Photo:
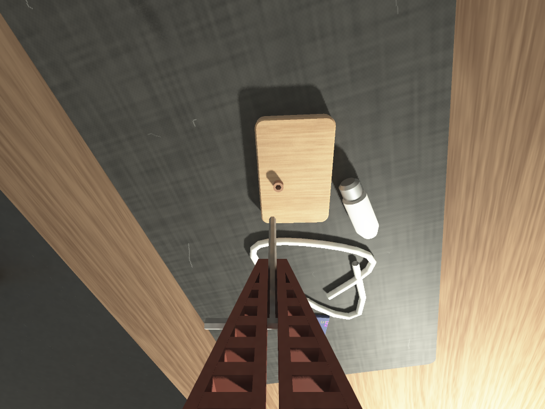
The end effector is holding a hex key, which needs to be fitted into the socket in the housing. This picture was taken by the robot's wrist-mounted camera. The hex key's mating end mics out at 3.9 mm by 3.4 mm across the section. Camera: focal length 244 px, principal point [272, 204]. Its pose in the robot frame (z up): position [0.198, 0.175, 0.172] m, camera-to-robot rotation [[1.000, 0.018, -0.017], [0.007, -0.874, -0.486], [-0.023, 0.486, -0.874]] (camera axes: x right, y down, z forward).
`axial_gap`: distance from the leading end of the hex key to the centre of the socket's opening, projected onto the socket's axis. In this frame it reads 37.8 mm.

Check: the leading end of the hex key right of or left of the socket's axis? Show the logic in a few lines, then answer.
Tip at [272, 218], socket at [278, 187]
Gap along the axis ≈ 37.8 mm
Pushed straight in, it lands at [273, 190]
Its miss has a component of 4.5 px left
Scale that way ≈ 1.41 px/mm
Offset = 4.5 / 1.41 = 3.2 mm
Answer: left

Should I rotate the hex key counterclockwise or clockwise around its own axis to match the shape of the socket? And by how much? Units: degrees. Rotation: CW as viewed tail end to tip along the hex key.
Unclear from this view: probably between 22° clockwise and 25° counterclockwise. I'd look again from closer, or from another side.

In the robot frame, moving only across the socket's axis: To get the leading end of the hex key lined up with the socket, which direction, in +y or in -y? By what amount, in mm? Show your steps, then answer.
Move right ≈ 3.2 mm, along [1.00, -0.01, 0.00]
Move away from the camera ≈ -2.3 mm, along [-0.01, -1.00, 0.00]
y: 3.2 × -0.01 + -2.3 × -1.0 = 2.3 mm
Answer: 2.3 mm +y

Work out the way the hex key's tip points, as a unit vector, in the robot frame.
[-0.02, 0.01, -1.00]

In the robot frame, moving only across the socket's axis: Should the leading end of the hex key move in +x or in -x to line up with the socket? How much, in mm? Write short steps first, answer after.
Move right ≈ 3.2 mm, along [1.00, -0.01, 0.00]
Move away from the camera ≈ -2.3 mm, along [-0.01, -1.00, 0.00]
x: 3.2 × 1.0 + -2.3 × -0.01 = 3.2 mm
Answer: 3.2 mm +x

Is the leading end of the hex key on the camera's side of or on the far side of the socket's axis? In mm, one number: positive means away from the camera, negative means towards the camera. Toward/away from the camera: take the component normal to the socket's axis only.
2.3
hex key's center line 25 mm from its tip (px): [272, 247]
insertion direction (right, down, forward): [0.02, -0.49, 0.87]
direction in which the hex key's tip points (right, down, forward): [0.00, -0.50, 0.87]
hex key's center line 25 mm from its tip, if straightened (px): [271, 246]
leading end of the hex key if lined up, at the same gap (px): [278, 215]
